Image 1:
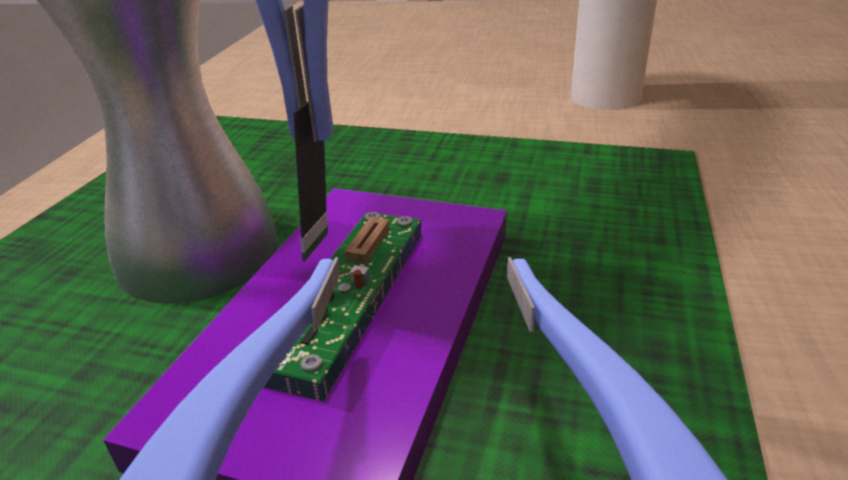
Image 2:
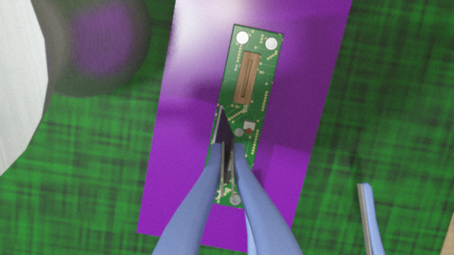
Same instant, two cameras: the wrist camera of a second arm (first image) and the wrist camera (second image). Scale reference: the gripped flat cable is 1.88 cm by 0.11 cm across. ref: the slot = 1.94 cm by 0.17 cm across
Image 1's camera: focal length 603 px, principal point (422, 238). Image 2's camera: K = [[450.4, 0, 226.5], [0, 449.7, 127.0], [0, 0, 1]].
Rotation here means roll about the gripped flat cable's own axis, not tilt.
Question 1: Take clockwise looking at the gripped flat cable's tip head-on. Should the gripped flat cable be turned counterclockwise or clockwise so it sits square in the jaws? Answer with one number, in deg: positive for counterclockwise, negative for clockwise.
-12
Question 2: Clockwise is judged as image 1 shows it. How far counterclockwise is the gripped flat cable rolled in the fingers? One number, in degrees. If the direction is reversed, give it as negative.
-12
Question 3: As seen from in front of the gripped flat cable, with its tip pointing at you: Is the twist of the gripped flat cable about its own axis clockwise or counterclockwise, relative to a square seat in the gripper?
counterclockwise
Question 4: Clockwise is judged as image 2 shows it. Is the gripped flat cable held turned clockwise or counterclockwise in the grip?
clockwise
